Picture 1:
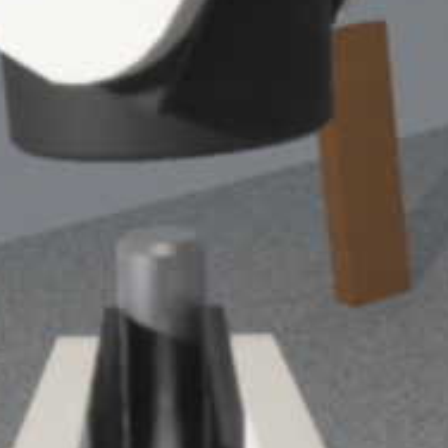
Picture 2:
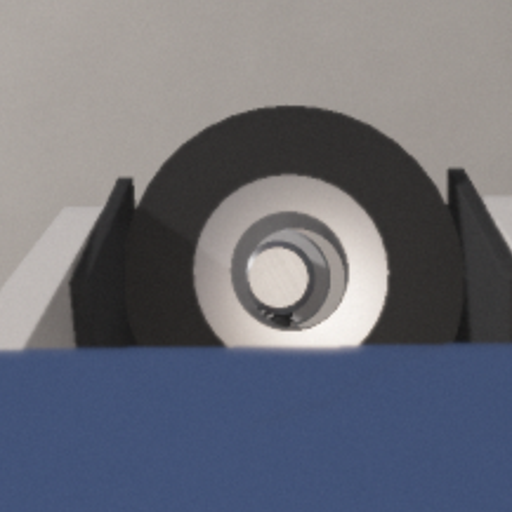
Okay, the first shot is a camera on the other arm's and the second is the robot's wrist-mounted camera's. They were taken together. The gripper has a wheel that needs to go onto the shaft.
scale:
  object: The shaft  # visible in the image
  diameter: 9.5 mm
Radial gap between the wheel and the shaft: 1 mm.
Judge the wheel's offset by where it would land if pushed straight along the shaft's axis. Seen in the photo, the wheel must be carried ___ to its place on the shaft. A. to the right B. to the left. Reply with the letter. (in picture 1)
B
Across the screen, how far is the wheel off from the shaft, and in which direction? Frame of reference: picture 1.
1.1 mm to the right
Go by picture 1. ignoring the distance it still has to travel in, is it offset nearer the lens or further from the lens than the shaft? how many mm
further from the lens, 1.8 mm
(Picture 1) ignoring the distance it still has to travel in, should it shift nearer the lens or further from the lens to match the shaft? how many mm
nearer the lens, 1.8 mm
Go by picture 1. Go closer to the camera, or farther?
Closer.
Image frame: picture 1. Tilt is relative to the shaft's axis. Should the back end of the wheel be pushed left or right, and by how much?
Right, 3°
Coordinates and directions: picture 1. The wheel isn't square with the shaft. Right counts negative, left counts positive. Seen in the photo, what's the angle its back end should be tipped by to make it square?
-3°
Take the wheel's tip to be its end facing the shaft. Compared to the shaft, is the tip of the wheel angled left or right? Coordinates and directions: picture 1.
Right.
